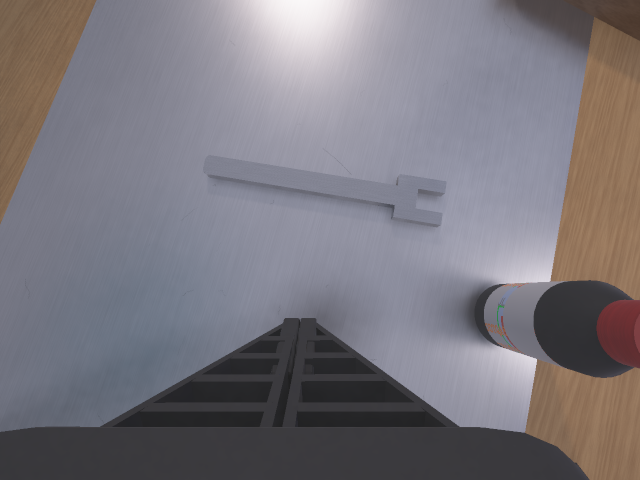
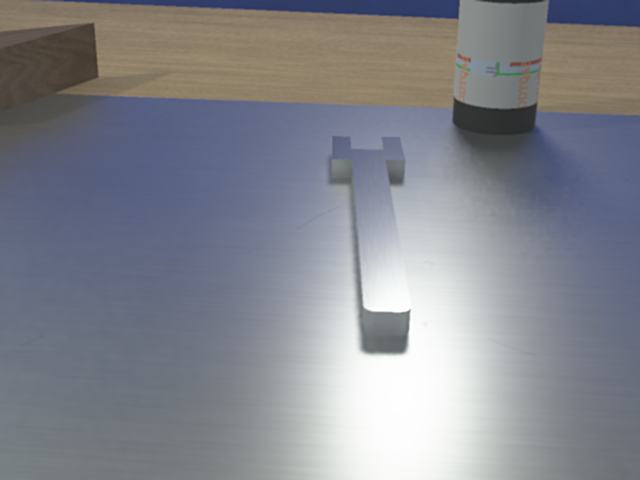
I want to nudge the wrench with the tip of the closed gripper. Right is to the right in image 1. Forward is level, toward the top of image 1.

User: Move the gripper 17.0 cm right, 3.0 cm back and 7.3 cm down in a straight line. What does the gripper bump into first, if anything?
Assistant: The bottle
